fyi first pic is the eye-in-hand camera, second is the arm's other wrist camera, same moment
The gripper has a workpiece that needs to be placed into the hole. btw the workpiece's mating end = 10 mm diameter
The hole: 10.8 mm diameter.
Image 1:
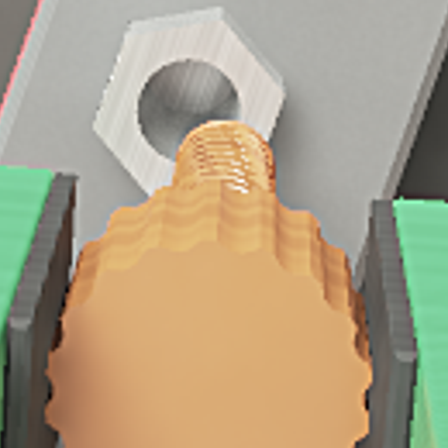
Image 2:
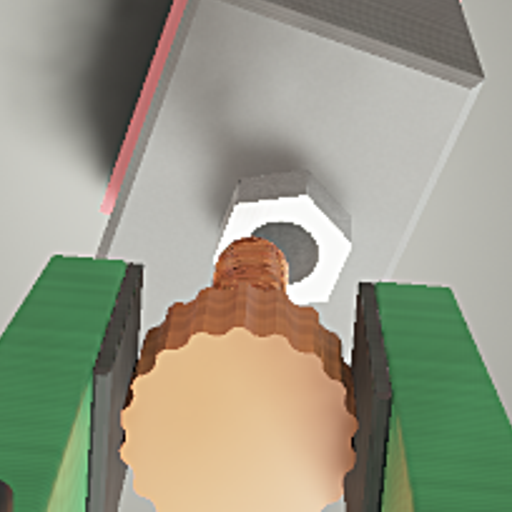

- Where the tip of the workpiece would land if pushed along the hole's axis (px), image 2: x=255, y=233
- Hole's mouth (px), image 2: x=281, y=253
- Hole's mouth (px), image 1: x=189, y=111
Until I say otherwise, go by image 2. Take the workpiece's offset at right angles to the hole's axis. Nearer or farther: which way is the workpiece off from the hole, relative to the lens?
Nearer
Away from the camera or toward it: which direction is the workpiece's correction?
Away from the camera.
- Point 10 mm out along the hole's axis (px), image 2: x=278, y=296
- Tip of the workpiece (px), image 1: x=225, y=165
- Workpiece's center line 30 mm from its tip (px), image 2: x=241, y=399
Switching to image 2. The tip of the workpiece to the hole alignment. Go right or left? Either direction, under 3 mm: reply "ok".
Right
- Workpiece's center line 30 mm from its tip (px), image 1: x=211, y=341
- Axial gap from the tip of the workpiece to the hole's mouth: 8.3 mm
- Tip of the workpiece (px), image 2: x=251, y=268
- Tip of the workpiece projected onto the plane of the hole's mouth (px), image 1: x=224, y=140
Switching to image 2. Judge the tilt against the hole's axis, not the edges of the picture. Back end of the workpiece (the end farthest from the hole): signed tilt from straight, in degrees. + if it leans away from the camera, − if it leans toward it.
-9°
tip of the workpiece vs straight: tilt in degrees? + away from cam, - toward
+9°
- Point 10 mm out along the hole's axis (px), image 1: x=186, y=138
